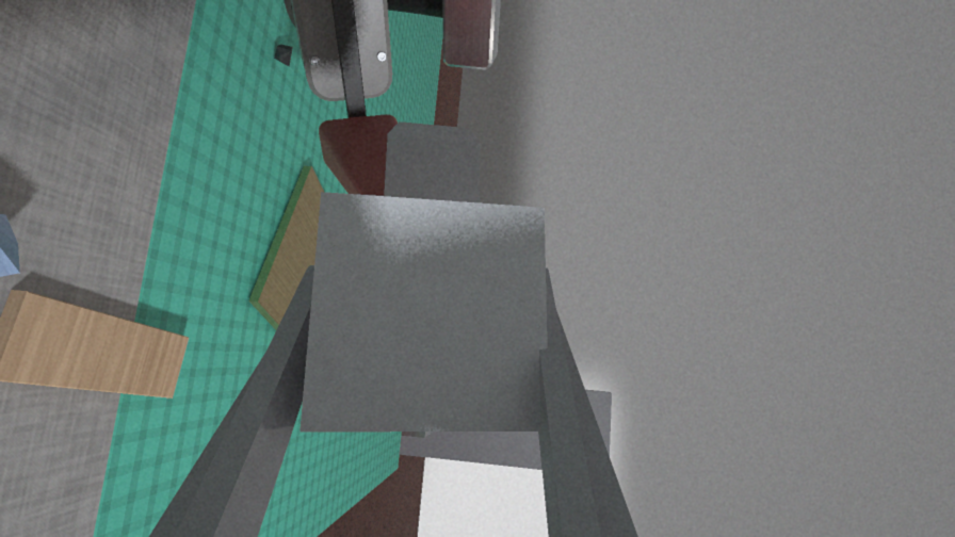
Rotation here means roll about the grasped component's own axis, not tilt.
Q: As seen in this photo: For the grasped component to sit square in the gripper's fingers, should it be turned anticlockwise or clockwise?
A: Anticlockwise
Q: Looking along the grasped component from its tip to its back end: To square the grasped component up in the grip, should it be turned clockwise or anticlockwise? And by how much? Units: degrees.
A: Clockwise, 9°
